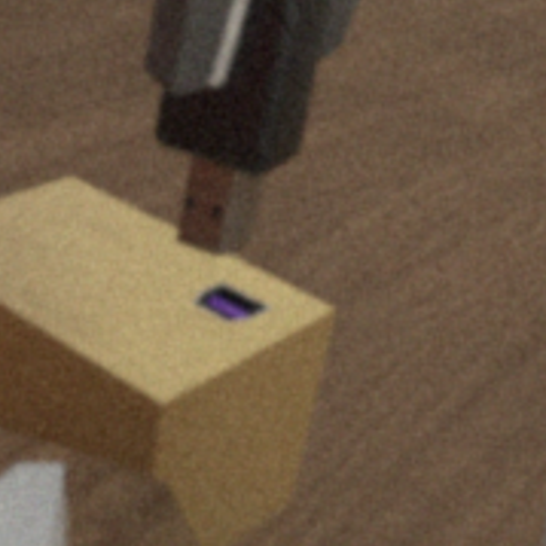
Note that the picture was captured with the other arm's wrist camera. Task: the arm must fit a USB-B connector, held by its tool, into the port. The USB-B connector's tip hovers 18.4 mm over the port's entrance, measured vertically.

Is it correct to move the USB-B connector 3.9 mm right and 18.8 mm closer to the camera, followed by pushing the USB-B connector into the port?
Not yet. That move goes the wrong way. Swing the USB-B connector's top 2° left and 3° closer to the camera, pivoting on its lower end. Twist it 13° clockwise, as seen from its top. Shift the USB-B connector 3.9 mm right and 18.8 mm farther from the camera. Then slide it straight in.

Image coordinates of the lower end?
(209,242)

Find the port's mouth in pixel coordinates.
(228,303)

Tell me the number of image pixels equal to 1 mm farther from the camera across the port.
3.4

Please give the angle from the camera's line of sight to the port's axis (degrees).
61°

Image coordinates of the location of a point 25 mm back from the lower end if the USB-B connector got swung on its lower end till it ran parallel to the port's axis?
(237,44)

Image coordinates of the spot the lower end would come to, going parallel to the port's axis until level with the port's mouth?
(189,368)

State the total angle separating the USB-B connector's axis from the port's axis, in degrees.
4°
